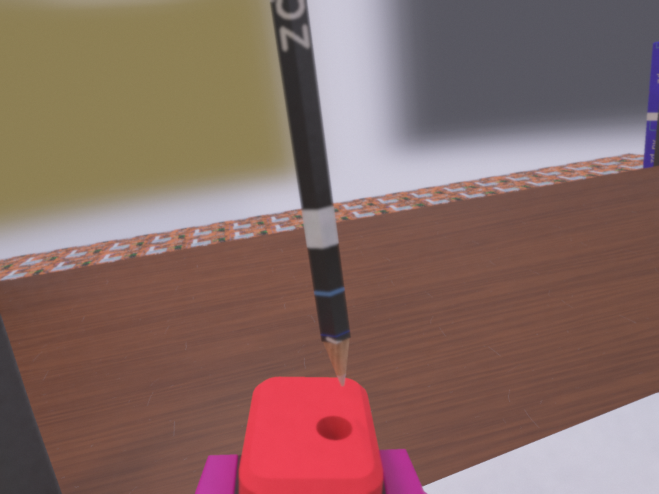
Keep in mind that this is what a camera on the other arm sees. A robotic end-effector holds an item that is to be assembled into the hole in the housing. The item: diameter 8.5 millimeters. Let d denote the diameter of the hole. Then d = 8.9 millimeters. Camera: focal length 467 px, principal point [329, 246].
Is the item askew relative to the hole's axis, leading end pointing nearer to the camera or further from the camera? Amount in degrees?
1° further
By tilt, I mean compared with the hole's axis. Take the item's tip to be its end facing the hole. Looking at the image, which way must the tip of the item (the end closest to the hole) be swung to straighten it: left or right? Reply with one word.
left
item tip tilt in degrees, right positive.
10
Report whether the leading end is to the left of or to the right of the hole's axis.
right
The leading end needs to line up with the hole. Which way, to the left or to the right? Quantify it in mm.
1.5 mm left
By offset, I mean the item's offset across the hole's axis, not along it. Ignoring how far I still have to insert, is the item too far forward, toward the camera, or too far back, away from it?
It's too far back.
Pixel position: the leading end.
[342, 385]
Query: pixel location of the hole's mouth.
[334, 427]
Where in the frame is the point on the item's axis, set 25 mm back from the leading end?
[330, 298]
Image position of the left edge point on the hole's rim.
[316, 426]
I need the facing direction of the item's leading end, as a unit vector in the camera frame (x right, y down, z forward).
[0.13, 0.94, 0.30]
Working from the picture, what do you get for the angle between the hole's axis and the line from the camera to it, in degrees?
51
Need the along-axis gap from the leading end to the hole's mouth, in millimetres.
5.1
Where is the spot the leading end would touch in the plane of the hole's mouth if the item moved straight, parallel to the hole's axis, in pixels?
[341, 401]
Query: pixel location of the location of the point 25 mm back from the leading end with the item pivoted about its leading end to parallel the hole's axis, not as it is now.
[348, 297]
